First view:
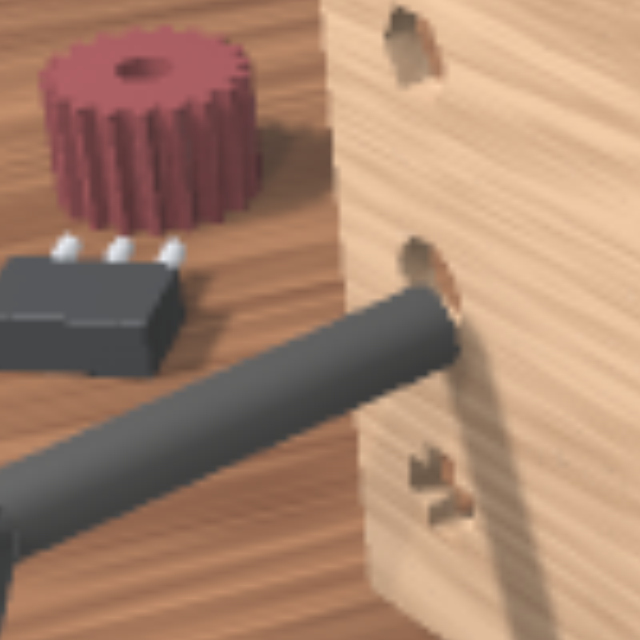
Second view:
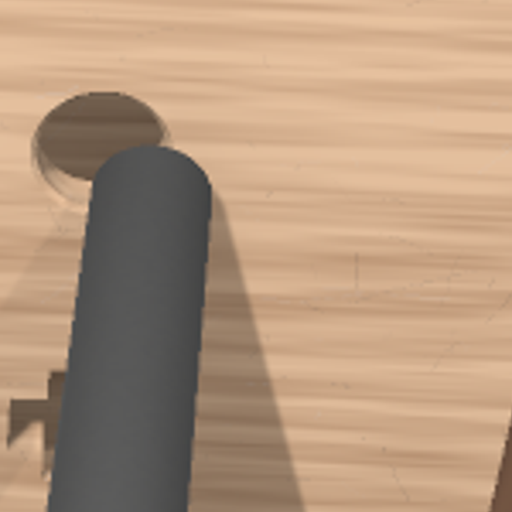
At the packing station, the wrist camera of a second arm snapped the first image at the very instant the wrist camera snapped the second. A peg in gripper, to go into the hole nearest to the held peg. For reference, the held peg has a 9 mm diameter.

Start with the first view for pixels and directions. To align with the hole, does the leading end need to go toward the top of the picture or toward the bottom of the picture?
up
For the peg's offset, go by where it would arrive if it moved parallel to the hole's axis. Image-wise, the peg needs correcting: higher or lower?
Higher
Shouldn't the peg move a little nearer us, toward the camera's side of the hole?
No
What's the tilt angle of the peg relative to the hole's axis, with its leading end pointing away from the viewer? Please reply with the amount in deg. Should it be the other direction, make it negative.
-7
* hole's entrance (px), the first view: x=428, y=287
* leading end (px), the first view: x=435, y=324
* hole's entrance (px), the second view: x=101, y=154
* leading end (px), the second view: x=151, y=195
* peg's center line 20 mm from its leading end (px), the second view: x=132, y=371
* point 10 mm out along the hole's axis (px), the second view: x=104, y=228
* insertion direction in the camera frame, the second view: [0.03, -0.65, 0.76]
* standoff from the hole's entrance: 2.2 mm
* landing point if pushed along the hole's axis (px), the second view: x=150, y=179
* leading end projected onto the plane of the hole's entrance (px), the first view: x=452, y=317
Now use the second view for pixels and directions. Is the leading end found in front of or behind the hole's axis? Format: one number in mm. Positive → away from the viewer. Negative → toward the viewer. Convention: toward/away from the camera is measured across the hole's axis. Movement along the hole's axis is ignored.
2.4
